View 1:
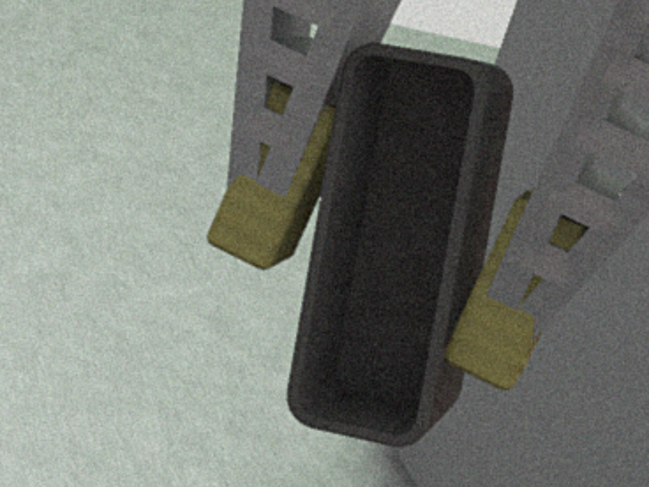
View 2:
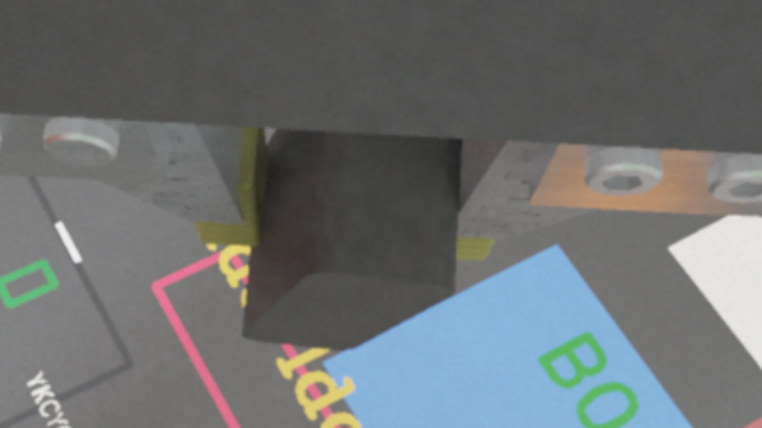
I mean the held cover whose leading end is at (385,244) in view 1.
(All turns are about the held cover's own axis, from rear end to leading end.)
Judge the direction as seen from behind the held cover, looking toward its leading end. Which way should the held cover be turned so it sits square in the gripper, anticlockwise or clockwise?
Anticlockwise
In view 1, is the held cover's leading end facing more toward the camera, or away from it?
Toward
